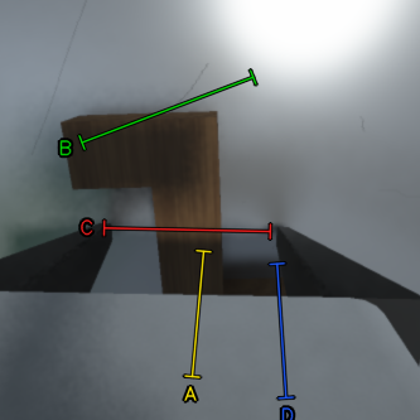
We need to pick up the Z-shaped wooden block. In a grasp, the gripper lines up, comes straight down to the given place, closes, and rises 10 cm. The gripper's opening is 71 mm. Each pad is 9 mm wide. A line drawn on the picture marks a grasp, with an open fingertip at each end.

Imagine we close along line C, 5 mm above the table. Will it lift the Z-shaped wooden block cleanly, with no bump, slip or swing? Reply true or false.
true
